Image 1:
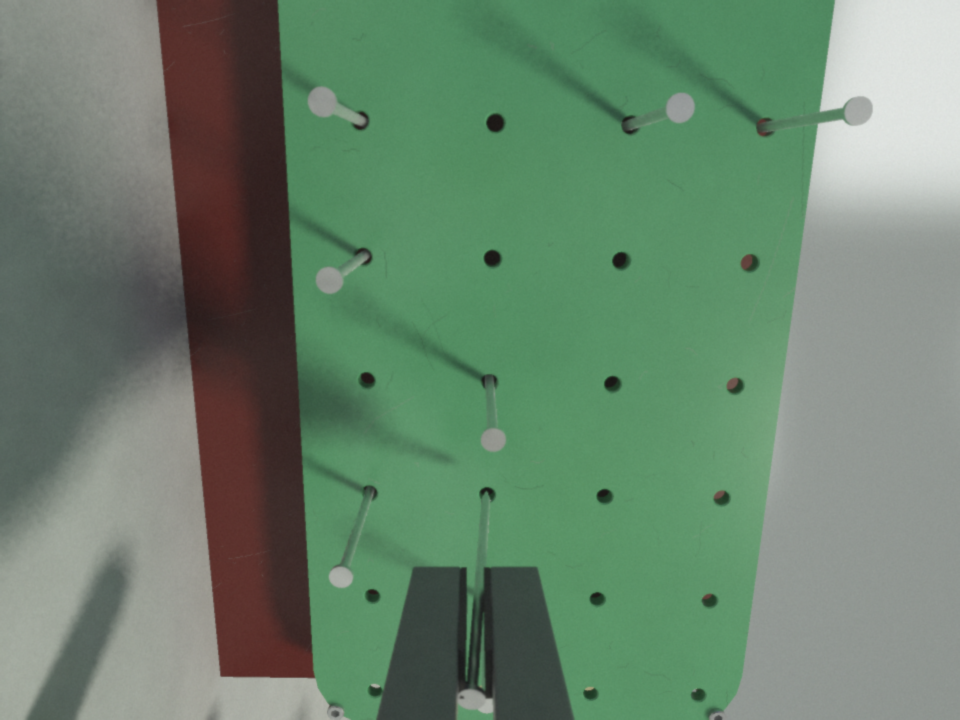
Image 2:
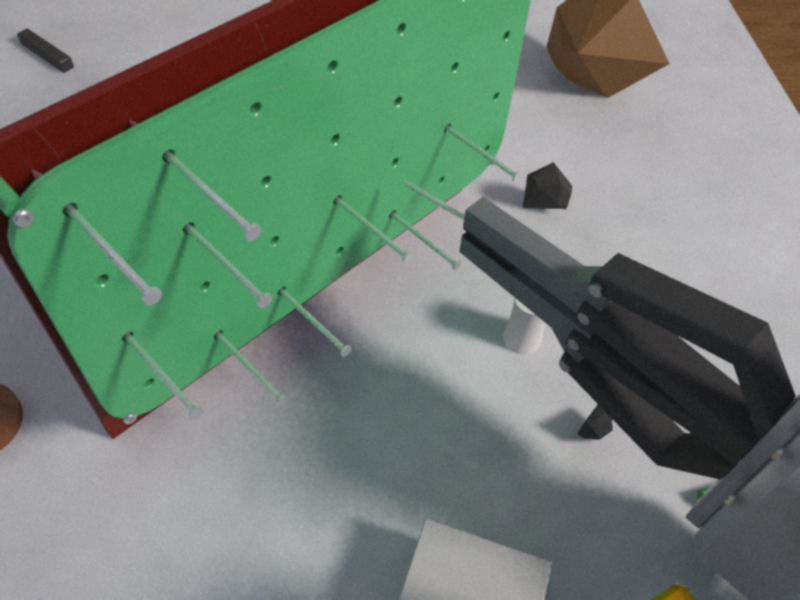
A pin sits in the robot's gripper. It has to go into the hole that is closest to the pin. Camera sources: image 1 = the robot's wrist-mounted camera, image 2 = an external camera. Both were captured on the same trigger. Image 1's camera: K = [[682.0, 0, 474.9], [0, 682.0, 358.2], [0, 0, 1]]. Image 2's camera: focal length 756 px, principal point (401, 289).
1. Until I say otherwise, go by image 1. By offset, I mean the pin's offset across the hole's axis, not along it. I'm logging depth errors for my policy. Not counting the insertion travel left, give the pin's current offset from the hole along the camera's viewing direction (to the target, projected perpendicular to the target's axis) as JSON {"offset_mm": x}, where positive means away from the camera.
{"offset_mm": -4.6}

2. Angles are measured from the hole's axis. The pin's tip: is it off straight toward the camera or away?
Toward, by 9.7°.

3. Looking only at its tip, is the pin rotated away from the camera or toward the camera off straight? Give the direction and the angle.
Toward the camera, 9.7°

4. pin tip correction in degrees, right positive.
-3.7

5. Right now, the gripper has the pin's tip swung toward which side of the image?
Right

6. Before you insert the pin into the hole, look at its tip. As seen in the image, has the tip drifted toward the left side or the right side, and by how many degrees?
The right side, 3.7 degrees
